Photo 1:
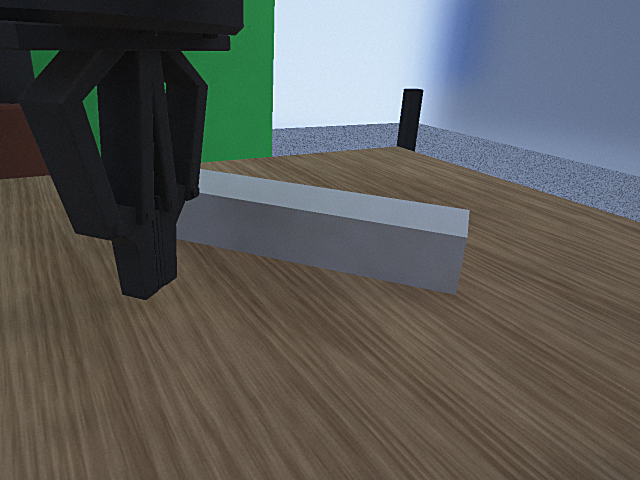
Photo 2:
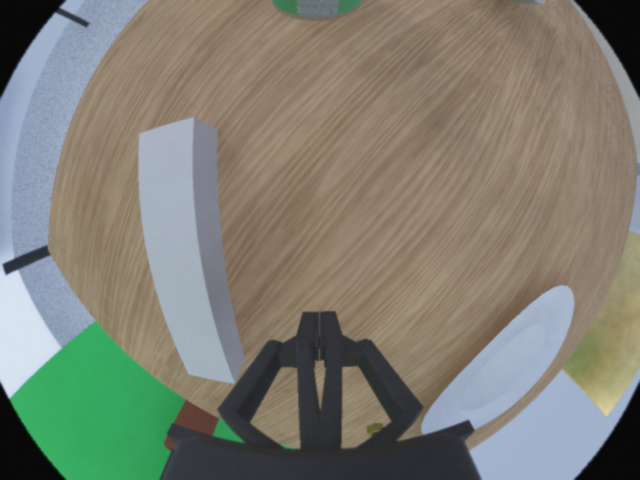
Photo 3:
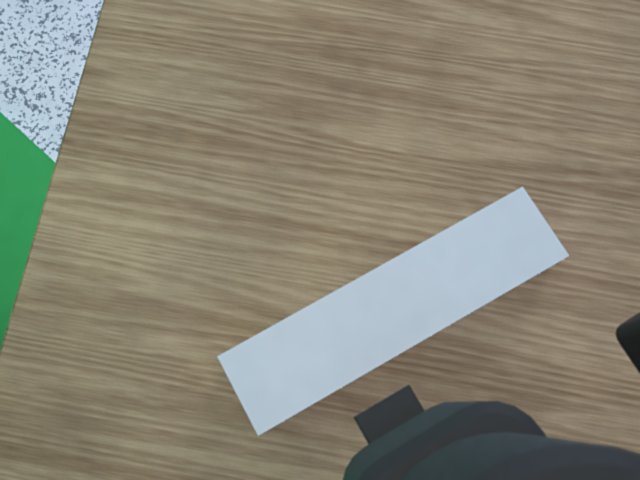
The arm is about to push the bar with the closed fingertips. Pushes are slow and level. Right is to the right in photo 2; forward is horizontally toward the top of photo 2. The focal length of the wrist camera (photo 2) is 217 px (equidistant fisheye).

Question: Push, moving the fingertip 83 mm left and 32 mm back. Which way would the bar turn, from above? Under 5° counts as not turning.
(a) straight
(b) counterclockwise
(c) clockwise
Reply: c

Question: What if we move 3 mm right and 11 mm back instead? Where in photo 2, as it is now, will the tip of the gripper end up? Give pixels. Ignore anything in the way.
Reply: [323, 332]
